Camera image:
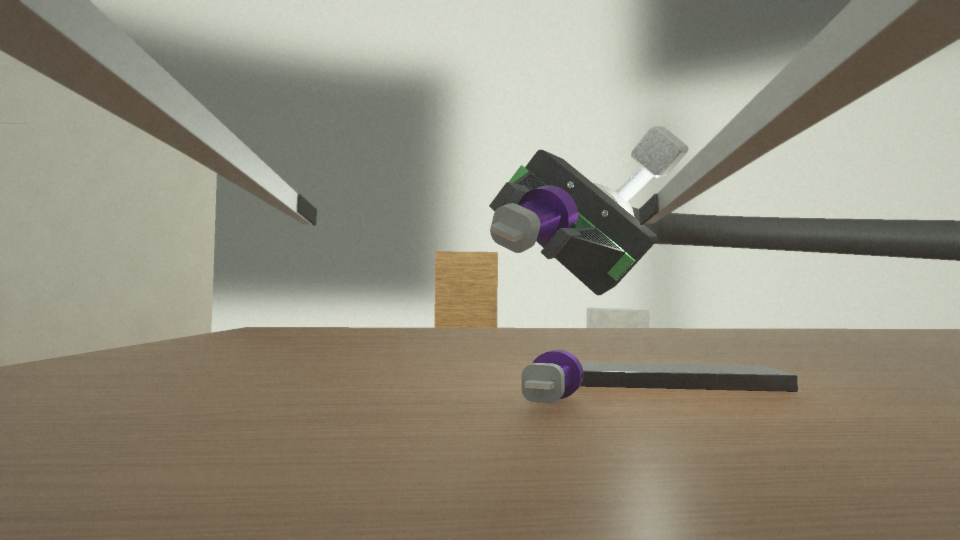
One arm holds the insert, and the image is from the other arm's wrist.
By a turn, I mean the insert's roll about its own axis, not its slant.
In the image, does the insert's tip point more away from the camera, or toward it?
Toward
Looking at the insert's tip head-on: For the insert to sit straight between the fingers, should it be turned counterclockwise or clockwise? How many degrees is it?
18° clockwise
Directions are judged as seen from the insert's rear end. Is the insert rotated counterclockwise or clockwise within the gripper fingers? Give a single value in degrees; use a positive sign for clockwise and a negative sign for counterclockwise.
18
